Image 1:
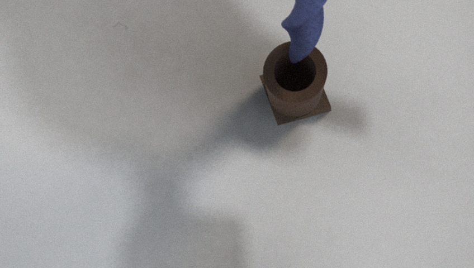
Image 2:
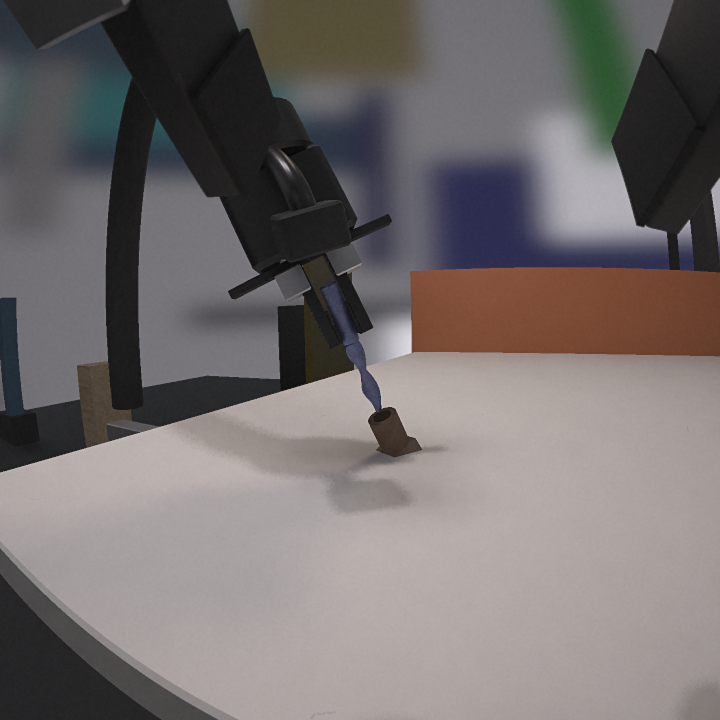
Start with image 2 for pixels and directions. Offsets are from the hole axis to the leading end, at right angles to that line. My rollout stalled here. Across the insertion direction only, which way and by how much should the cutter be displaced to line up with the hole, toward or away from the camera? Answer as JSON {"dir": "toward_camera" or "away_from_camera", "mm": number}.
{"dir": "toward_camera", "mm": 7.3}
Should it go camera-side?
Yes.
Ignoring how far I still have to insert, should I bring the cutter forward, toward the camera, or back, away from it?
I should bring it forward.
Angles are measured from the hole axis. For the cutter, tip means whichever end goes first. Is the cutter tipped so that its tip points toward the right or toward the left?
Its tip points toward the left.
